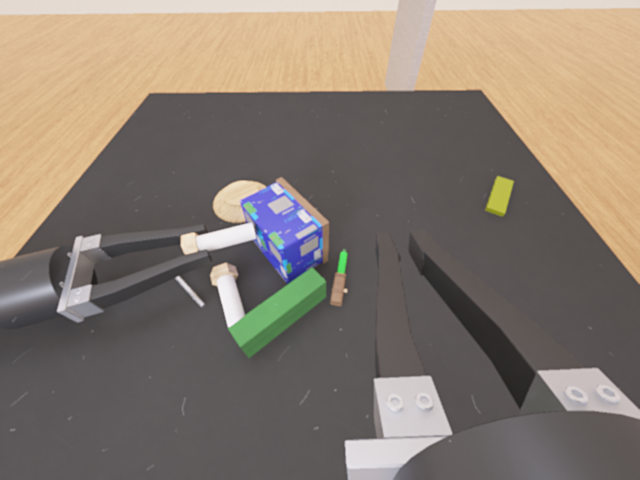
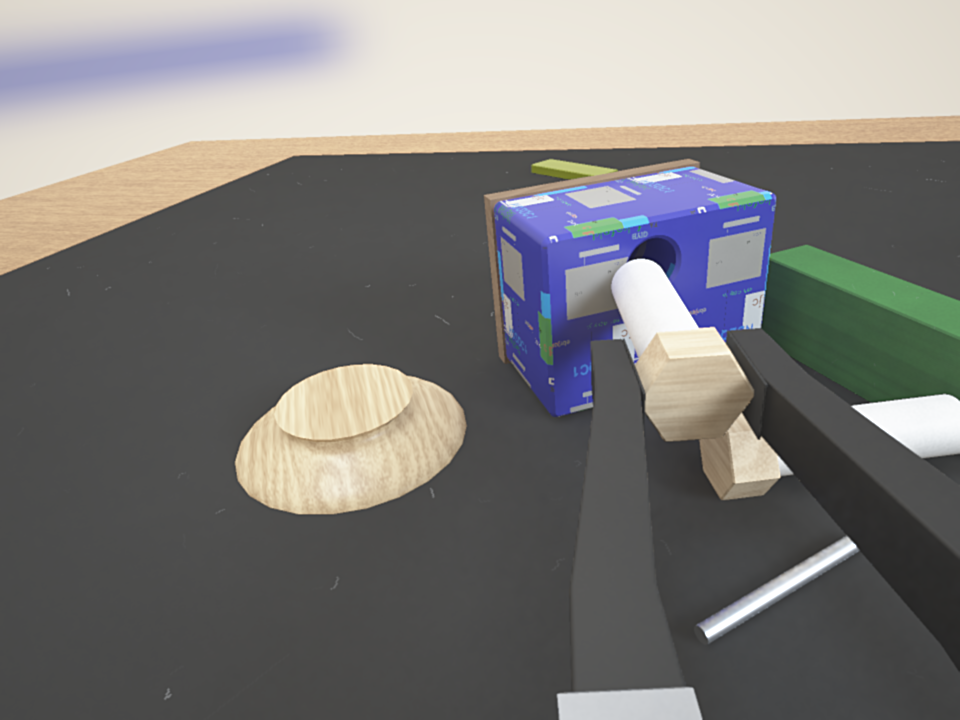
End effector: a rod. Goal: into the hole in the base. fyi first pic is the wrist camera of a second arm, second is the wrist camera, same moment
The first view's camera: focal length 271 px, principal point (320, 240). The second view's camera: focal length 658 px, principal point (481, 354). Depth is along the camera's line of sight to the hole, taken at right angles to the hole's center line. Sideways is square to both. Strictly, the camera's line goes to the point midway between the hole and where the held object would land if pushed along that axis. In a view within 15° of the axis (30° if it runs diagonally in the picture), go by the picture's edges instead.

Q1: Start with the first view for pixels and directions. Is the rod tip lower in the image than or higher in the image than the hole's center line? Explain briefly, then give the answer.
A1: Tip at (254, 230), hole at (258, 230)
Gap along the axis ≈ 2.9 mm
Pushed straight in, it lands at (256, 229)
Its miss has a component of 2.6 px toward the top of the picture
Scale that way ≈ 0.93 px/mm
Offset = 2.6 / 0.93 = 2.8 mm
Answer: Higher

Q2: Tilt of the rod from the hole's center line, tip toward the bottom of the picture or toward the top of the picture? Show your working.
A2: Tip at (254, 230)
50 mm back along its center line: (207, 242)
If it were straight, that would be at (211, 253)
The difference has a component of 11.7 px toward the top of the picture
At about 0.97 px/mm, that's 11.7 / 0.97 = 12.1 mm
Its rear end leans asin(12.1 / 50) = 14° that way, so its tip points toward the bottom of the picture
Answer: Down

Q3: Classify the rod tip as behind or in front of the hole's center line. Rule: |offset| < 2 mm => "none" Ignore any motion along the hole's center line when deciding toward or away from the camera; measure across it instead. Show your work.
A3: The first view: tip at (254, 230), hole at (258, 230)
The second view: tip at (638, 284), hole at (653, 266)
Let g be the gap along the axis, d the offset away from the first view's camera, and s the offset downward in the first view
s ≈ -2.8 mm
In the first view it looks 4.4 mm out along the axis: 0.98 g + 0.2 d = 4.4
In the second view it looks 7.7 mm across the axis (down is positive): 1.0 d + 0.05 s = 7.7
Solving: g = 2.9 mm, d = 7.8 mm
Answer: Behind

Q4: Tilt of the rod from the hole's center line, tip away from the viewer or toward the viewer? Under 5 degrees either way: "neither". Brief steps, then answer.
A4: If it were straight, the rod would be seen about 79° from end-on
It's seen about 91° from end-on
Its rear end leans 91 - 79 = 12° away from the viewer, so its tip points toward the viewer
Answer: Toward
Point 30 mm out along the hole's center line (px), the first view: (233, 244)
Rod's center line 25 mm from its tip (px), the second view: (654, 316)
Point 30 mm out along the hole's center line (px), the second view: (705, 297)
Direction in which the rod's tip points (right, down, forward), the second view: [0.01, -0.47, 0.88]
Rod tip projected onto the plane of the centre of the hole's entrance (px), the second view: (634, 281)
